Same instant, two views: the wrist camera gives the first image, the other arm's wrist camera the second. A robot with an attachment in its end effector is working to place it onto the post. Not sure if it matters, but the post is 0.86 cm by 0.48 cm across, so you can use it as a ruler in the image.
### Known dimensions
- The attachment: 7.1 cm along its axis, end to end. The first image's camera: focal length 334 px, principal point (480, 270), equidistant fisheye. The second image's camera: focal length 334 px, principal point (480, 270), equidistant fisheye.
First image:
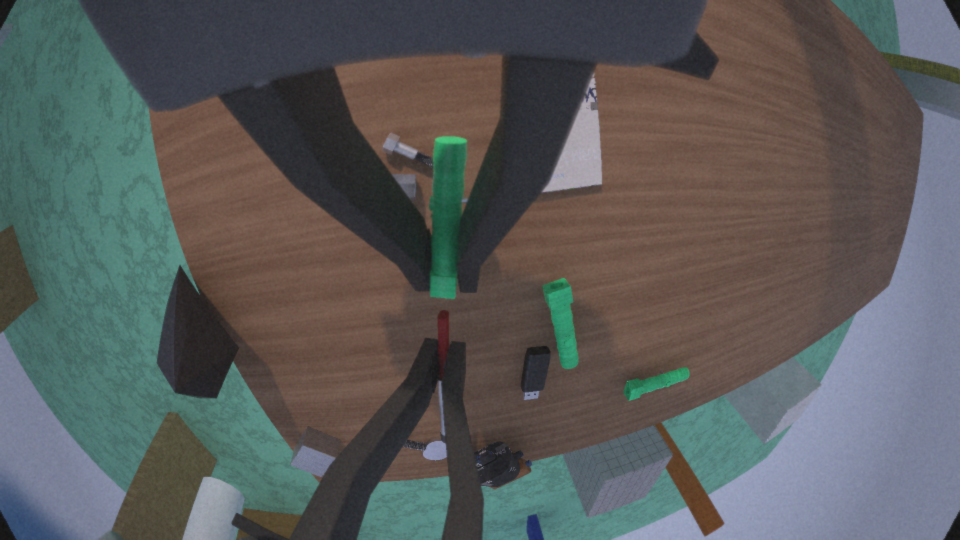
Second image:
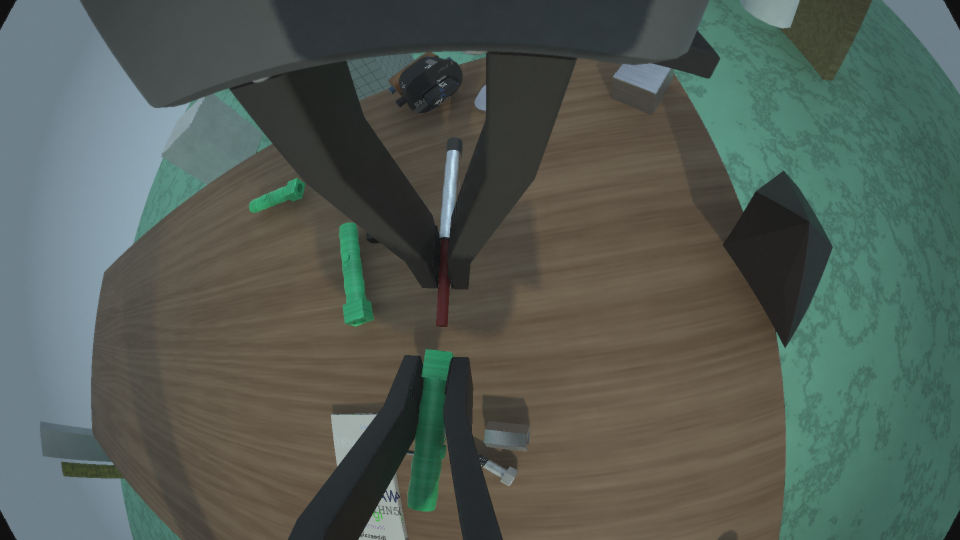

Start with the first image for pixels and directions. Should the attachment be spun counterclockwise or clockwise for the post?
Clockwise
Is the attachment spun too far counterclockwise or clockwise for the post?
Counterclockwise
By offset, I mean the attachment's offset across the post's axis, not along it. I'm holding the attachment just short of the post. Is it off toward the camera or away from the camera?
It's off away from the camera.
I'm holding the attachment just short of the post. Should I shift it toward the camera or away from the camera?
I should shift it toward the camera.
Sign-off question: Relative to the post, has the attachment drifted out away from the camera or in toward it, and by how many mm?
Out away from the camera, 4.3 mm
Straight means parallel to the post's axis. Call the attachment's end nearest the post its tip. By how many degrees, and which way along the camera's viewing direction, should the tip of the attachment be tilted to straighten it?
11° toward the camera
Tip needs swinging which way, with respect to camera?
Toward the camera.
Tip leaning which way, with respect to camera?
Away from the camera.
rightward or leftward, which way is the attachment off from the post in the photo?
rightward
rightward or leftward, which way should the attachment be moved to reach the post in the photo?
leftward
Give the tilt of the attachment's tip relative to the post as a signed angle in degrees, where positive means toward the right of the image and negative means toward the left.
-2°
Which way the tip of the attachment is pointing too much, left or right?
It points too much to the left.
